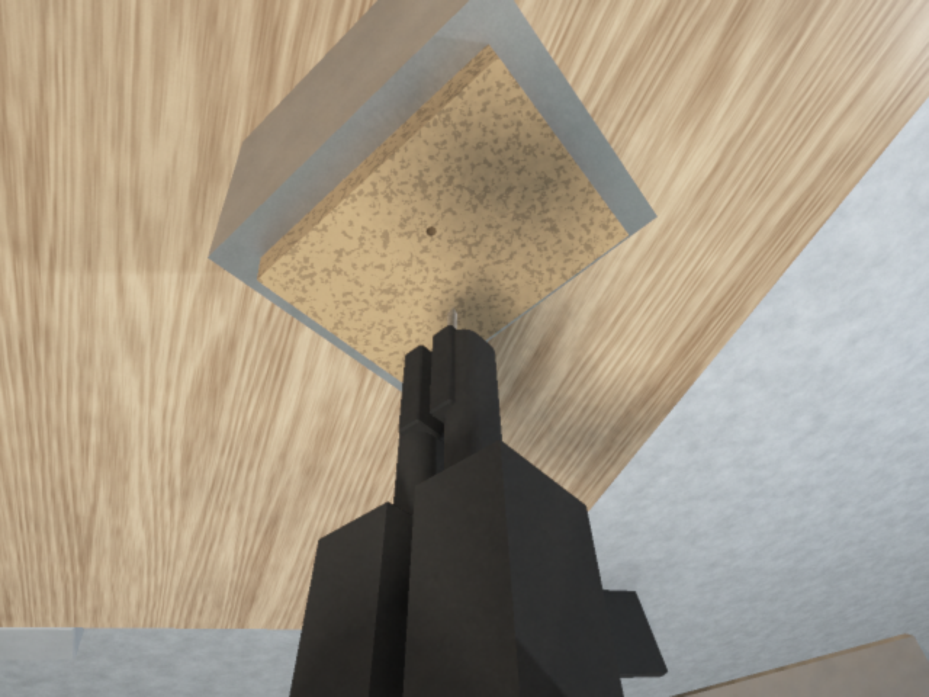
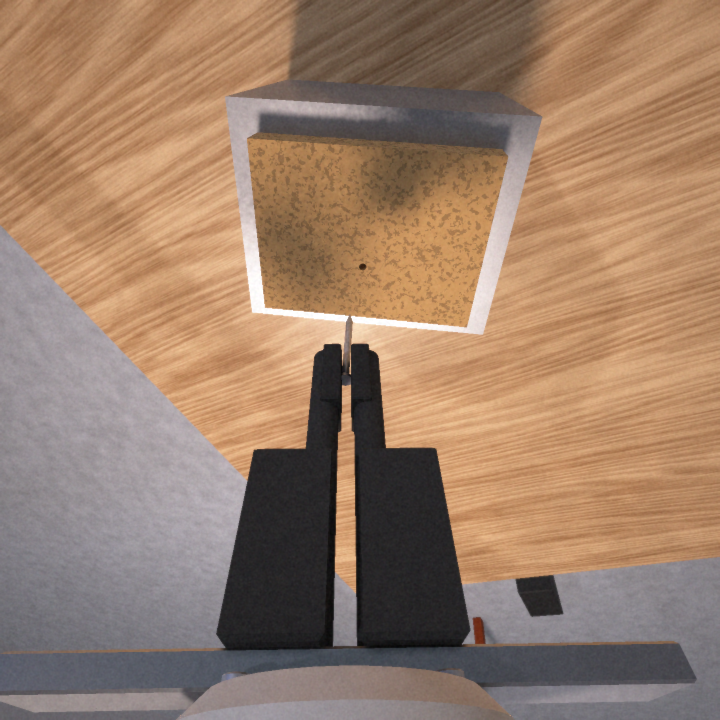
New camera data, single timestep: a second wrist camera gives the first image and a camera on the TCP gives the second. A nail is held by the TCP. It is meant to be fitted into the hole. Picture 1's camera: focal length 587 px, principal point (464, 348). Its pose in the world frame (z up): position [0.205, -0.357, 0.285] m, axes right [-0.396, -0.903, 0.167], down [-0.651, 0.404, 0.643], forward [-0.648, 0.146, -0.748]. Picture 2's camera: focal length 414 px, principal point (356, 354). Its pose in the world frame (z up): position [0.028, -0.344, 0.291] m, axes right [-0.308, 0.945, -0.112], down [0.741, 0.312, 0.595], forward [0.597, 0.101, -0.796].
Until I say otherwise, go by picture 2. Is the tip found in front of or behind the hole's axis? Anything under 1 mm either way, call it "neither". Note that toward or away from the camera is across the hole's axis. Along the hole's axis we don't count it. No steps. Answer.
neither
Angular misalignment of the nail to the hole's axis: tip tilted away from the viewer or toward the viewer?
toward
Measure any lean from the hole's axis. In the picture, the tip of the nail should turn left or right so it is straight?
right
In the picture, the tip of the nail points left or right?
left
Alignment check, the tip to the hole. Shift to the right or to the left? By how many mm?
right, 0.5 mm
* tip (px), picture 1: (452, 307)
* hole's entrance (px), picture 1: (431, 231)
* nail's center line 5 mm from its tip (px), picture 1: (452, 317)
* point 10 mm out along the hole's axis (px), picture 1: (435, 247)
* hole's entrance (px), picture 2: (362, 266)
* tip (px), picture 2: (350, 314)
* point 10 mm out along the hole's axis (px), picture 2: (360, 276)
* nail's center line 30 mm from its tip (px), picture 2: (345, 376)
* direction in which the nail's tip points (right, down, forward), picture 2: [0.04, -0.74, 0.67]
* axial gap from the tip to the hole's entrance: 42.0 mm
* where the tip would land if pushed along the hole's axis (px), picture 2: (361, 266)
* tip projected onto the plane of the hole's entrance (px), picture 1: (432, 230)
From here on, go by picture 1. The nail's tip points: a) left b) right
b
